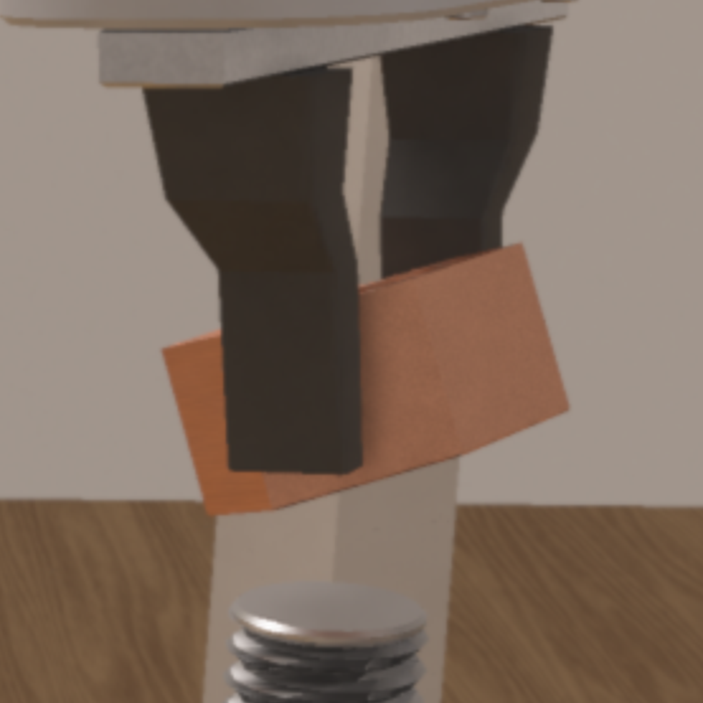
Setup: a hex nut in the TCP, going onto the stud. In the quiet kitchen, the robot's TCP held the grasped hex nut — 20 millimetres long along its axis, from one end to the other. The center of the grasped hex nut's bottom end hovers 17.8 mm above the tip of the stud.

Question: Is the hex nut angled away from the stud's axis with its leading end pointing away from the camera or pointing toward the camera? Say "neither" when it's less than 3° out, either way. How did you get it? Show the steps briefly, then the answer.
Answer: If it were straight, the hex nut would be seen about 77° from end-on
It's seen about 86° from end-on
Its top leans 86 - 77 = 9° away from the camera, so its leading end points toward the camera
=> Toward
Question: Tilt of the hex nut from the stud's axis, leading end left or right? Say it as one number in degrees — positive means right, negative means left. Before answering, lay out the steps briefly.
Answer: Leading end at [389, 463]
10 mm back along its center line: [365, 381]
If it were straight, that would be at [395, 379]
The difference has a component of 29.7 px left
At about 8.56 px/mm, that's 29.7 / 8.56 = 3.5 mm
Its top leans asin(3.5 / 10) = 20° that way, so its leading end points right
=> +20
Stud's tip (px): [330, 605]
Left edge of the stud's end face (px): [237, 600]
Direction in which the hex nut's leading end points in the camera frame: [0.28, 0.96, -0.07]
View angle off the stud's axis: 75°
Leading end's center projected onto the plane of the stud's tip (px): [377, 613]
